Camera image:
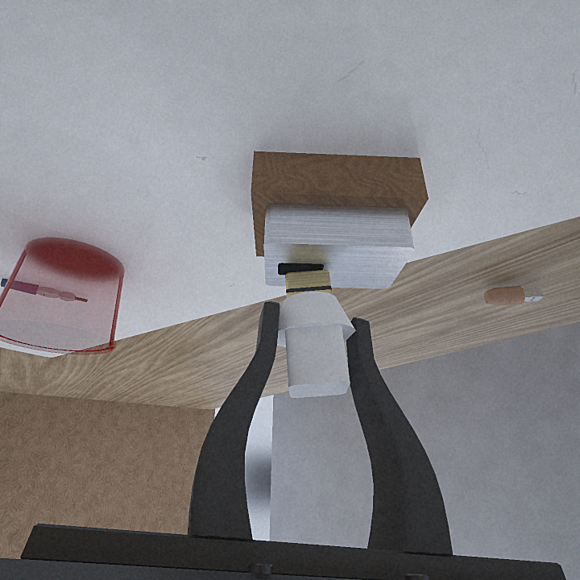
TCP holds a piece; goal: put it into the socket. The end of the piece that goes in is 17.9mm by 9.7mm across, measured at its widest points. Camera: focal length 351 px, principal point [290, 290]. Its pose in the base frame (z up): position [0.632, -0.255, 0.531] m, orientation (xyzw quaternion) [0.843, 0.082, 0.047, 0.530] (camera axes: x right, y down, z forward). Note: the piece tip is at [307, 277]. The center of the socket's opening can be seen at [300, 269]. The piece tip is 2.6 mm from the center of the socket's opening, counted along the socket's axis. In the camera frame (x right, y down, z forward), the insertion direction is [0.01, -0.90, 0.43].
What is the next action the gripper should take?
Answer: Tilt the piece's back end 4 degrees to the left and 3 degrees away from the viewer, pivoting on its tip. Turn it 5 degrees clockwise, as seen from its back end. Move the piece 0.27 cm to the left and 0.17 cm toward the viewer. Then push it straight in.

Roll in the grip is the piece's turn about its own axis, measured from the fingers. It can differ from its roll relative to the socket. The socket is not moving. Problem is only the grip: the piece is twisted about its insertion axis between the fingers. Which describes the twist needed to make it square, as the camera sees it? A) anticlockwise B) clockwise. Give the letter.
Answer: B

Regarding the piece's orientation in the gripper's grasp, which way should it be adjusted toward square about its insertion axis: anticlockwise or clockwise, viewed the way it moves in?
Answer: Clockwise

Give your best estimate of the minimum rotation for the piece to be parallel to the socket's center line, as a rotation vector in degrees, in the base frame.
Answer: [4, -3, 0]

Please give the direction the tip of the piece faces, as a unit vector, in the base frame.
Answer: [-0.06, -0.08, -1.00]

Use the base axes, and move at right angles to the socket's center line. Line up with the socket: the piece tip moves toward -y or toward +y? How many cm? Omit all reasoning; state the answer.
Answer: +y, 0.10 cm

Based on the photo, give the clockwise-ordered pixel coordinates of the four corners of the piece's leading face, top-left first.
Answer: [286, 272], [328, 269], [327, 281], [287, 284]

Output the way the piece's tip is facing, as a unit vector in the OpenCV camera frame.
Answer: [-0.06, -0.87, 0.49]

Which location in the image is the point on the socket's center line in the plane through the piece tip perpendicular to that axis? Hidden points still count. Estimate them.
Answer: [300, 275]

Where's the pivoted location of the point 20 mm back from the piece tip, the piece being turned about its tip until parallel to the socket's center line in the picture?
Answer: [307, 322]

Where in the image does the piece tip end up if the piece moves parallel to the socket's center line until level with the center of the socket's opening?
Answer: [307, 271]
